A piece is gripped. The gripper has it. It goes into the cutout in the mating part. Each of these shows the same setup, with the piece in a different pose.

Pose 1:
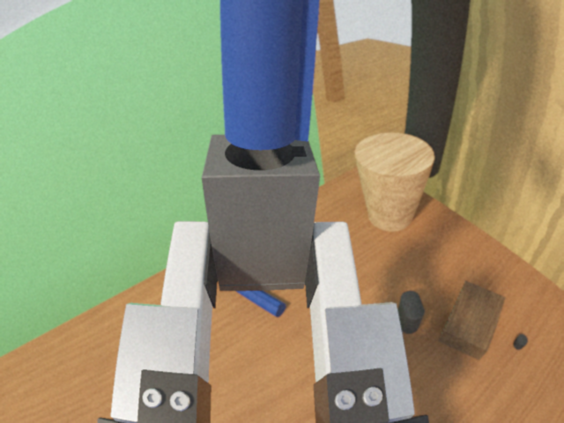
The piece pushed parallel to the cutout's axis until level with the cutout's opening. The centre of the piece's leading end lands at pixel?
(261, 159)
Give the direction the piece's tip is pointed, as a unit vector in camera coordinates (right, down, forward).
[-0.03, 0.77, 0.64]
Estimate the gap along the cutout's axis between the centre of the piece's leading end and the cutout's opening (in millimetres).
9.2 mm

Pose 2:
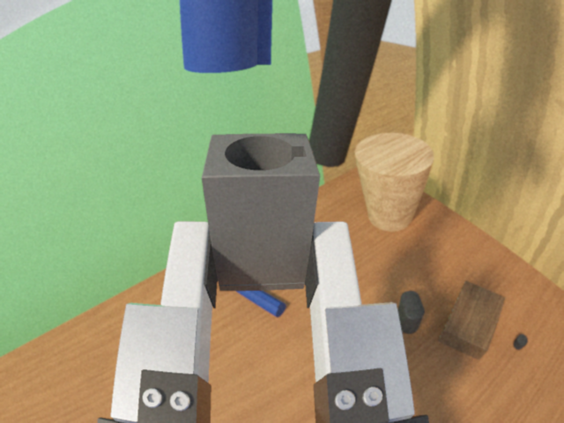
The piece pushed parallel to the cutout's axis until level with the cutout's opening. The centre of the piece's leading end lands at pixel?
(225, 151)
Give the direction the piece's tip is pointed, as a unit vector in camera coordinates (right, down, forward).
[-0.03, 0.77, 0.64]
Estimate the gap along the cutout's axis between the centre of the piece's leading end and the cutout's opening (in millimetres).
28.9 mm

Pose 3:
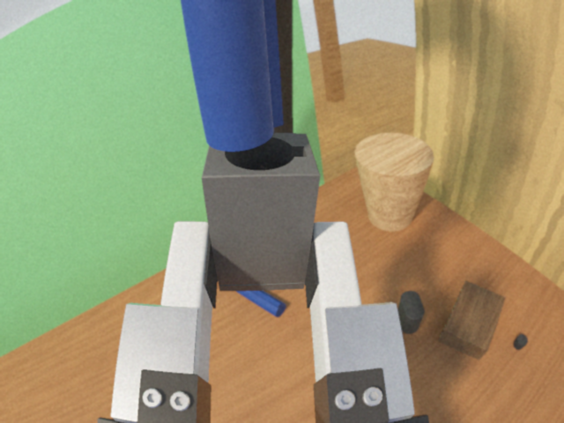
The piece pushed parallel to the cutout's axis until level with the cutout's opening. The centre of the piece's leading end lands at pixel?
(240, 152)
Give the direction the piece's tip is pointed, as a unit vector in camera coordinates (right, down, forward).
[0.06, 0.74, 0.67]
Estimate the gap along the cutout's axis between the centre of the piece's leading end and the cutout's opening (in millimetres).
6.7 mm

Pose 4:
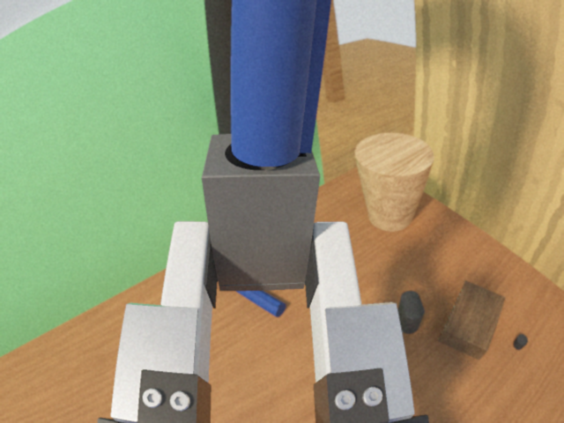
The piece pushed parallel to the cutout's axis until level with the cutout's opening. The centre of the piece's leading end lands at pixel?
(265, 155)
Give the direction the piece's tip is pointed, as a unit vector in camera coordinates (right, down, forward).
[-0.07, 0.75, 0.66]
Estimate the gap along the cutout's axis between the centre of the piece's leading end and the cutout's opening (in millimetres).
2.8 mm

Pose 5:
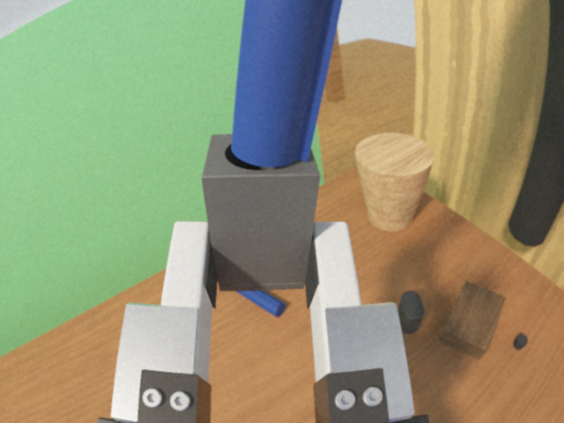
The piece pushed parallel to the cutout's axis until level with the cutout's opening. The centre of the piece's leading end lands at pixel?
(264, 154)
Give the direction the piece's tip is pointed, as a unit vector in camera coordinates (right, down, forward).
[-0.14, 0.76, 0.63]
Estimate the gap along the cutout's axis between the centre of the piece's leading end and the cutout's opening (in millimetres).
1.9 mm

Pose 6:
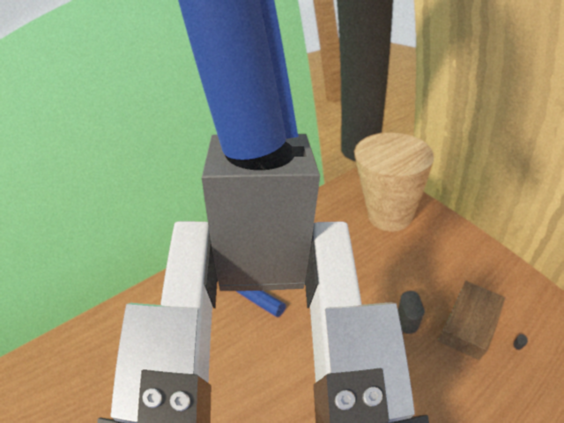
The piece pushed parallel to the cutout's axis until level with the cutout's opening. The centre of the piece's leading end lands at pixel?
(254, 150)
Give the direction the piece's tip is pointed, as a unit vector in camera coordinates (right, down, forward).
[0.17, 0.74, 0.65]
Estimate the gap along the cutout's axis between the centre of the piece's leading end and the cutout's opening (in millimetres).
3.4 mm
